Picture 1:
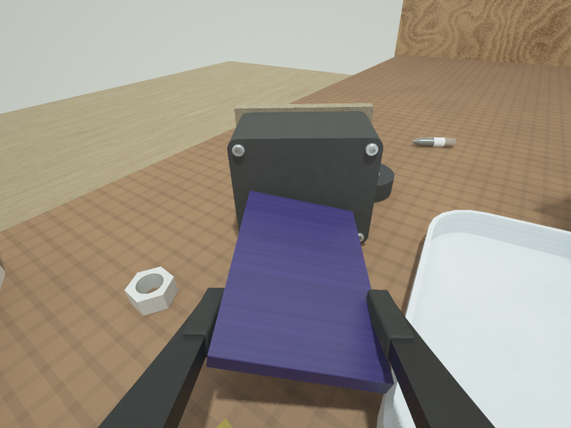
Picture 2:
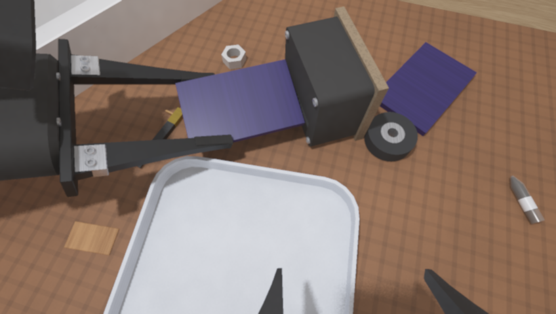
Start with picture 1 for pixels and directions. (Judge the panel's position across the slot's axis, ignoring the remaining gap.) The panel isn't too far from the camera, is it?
No, it isn't.
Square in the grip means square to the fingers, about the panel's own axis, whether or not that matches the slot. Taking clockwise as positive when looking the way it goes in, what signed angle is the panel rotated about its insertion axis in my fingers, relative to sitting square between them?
13°
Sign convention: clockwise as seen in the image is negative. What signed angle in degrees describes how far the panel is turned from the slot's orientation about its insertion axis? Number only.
-13
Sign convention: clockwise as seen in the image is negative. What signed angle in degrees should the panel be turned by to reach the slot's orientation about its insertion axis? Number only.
13
